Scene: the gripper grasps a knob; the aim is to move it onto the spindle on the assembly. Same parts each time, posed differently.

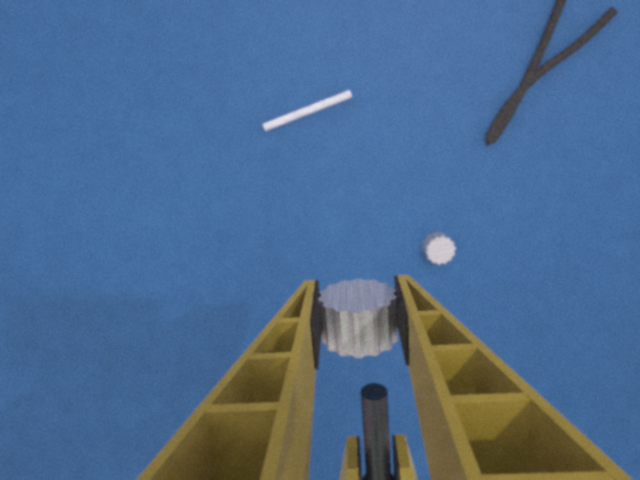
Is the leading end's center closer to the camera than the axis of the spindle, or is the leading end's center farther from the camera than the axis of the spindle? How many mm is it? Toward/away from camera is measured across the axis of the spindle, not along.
farther, 3.7 mm
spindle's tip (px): (374, 391)
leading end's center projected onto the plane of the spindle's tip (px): (362, 384)
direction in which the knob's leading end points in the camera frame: [0.08, 0.95, 0.31]

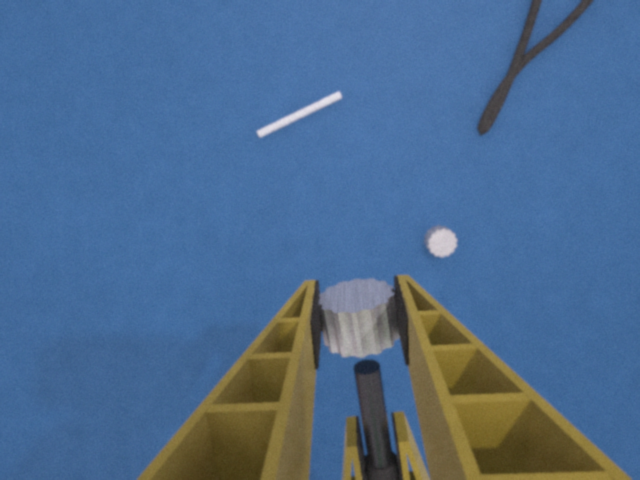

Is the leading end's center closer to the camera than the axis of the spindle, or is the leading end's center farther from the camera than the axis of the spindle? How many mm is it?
farther, 0.1 mm
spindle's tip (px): (366, 366)
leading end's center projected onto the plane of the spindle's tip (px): (366, 366)
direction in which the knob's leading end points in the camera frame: [0.17, 0.94, 0.30]

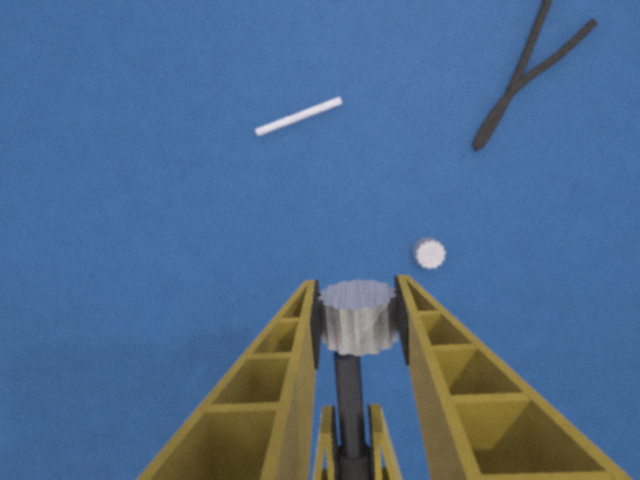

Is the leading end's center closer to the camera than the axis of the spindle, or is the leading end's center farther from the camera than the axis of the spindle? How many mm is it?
closer, 1.4 mm
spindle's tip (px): (346, 353)
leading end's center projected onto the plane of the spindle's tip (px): (361, 355)
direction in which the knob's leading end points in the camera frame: [0.08, 0.96, 0.27]
